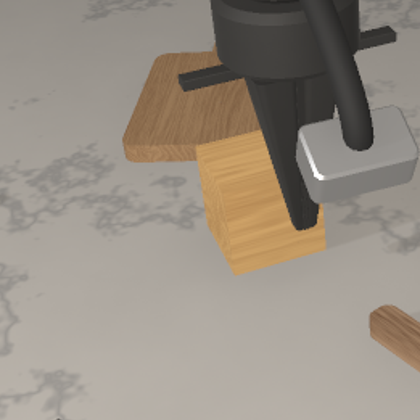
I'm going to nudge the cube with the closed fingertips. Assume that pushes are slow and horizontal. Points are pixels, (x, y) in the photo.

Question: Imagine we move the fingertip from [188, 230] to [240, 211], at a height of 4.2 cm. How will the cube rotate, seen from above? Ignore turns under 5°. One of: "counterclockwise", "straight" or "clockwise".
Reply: counterclockwise
